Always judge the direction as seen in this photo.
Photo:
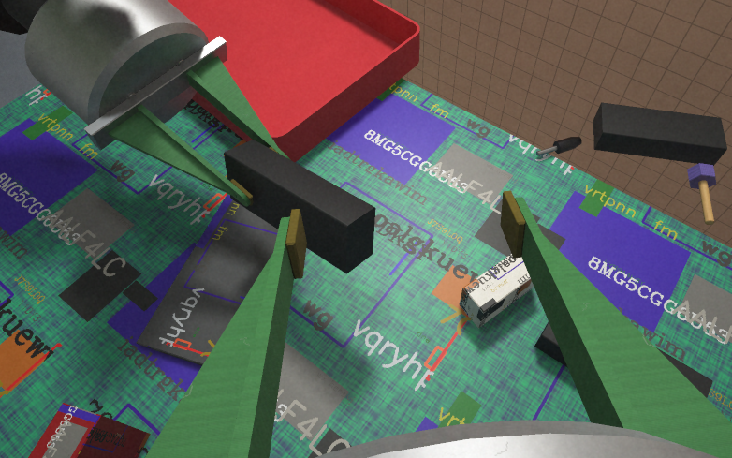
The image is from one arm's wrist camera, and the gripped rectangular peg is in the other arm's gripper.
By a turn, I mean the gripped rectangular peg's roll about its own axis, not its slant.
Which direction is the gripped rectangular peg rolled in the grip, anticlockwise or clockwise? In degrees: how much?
19° clockwise
